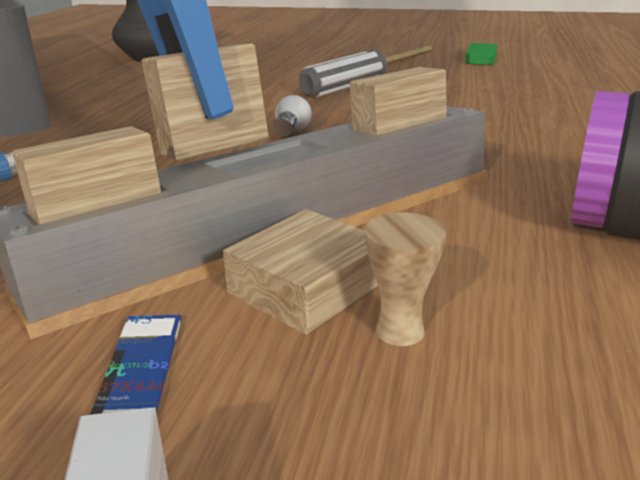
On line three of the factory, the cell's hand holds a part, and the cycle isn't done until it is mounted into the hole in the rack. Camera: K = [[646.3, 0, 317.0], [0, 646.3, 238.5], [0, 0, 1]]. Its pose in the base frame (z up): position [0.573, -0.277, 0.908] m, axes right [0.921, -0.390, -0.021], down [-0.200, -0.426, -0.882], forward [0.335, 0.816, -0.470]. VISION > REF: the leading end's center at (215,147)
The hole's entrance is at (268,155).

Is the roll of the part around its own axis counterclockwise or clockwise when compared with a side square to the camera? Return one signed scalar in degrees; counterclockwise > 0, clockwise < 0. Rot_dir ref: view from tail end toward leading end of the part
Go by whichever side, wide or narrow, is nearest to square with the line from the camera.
23
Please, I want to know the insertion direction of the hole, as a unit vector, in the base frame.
[0.02, -0.11, -0.99]
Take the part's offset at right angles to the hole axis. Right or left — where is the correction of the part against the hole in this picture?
Right
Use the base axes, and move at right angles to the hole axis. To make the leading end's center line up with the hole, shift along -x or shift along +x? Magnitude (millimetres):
17.4 mm +x
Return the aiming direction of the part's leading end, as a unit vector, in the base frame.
[0.04, -0.18, -0.98]
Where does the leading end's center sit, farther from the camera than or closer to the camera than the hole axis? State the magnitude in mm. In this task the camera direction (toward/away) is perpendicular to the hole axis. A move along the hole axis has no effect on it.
13.3 mm farther
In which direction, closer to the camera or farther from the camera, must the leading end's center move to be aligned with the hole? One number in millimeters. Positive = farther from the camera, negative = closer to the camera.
-13.3
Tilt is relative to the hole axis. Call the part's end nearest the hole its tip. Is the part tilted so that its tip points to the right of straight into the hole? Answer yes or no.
yes
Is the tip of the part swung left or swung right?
It's swung right.
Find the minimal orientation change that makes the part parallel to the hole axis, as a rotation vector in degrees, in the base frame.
[4, 1, 0]
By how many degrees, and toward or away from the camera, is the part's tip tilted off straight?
4 degrees, toward the camera.
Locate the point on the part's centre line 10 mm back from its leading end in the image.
(211,124)
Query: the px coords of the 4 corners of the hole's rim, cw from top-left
(210,163), (299,140), (323,147), (232,171)
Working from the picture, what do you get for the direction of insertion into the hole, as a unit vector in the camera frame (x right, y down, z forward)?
[0.09, 0.92, 0.38]
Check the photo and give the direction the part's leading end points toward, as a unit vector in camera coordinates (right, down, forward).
[0.12, 0.94, 0.33]
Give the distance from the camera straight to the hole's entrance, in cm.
27.1 cm
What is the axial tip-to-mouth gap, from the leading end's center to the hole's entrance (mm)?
2.7
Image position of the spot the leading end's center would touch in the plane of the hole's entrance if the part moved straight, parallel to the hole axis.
(216,153)
